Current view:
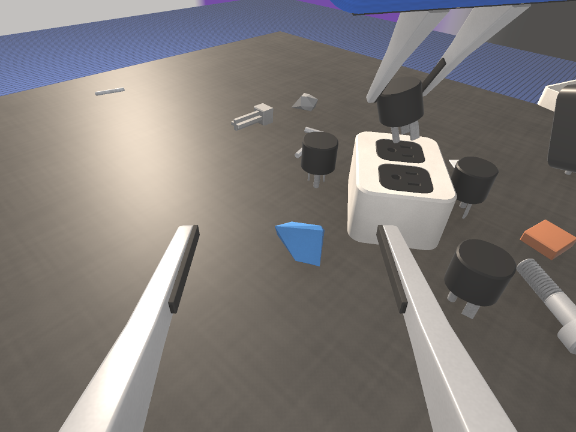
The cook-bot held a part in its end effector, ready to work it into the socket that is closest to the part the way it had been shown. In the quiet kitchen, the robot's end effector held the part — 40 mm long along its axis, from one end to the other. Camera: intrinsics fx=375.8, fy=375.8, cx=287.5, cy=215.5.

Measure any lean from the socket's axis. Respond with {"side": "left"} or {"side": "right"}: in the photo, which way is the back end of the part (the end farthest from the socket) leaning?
{"side": "left"}
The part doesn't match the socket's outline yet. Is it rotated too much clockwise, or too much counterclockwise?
It's rotated too much counterclockwise.
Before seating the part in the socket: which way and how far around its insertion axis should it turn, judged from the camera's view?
clockwise 24°
